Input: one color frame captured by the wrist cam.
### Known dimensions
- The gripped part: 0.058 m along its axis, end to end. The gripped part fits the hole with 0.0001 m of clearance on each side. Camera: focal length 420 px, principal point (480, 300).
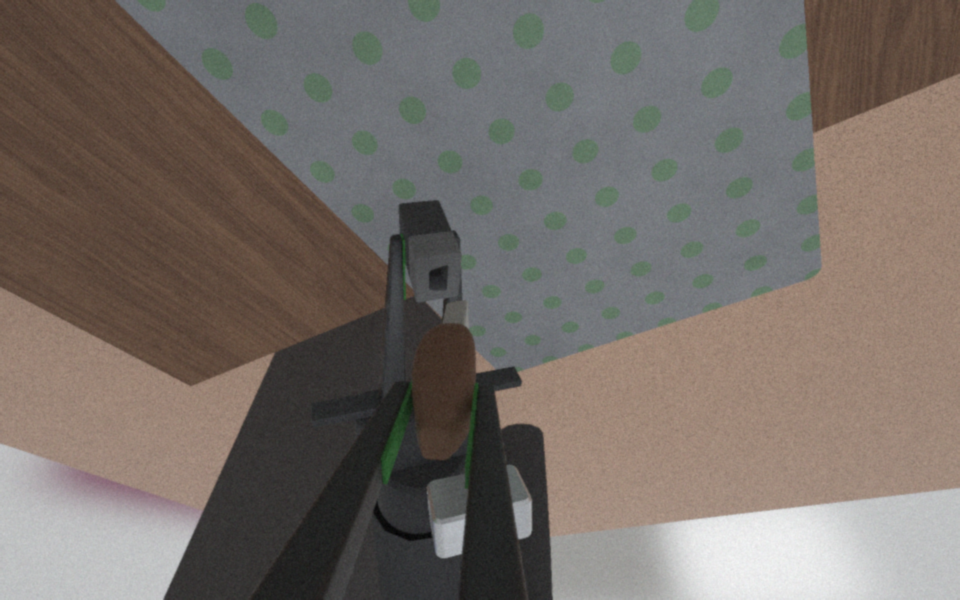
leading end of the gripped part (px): (457, 315)
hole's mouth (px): (438, 279)
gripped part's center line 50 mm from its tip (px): (439, 420)
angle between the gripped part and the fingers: 12°

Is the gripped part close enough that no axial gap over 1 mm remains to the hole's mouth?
no
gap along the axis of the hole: 0.0272 m
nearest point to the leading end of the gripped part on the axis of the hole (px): (455, 328)
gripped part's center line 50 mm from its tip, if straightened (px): (503, 443)
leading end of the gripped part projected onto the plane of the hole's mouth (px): (439, 266)

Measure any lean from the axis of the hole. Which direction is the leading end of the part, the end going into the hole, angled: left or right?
right

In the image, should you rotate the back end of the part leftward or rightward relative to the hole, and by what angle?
Rightward, 16°

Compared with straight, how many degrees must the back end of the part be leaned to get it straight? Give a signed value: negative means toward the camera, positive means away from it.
+21°

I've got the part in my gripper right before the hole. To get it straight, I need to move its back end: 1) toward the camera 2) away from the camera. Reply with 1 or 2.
2

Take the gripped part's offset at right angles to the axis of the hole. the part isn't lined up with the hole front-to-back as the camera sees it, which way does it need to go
back, away from the camera

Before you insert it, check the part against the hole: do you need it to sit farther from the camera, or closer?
Farther

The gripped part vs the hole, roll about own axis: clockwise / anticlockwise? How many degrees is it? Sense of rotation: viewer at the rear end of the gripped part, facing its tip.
anticlockwise, 3°

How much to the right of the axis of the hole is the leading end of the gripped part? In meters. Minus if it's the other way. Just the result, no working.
+0.0024

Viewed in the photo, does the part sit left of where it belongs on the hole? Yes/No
No
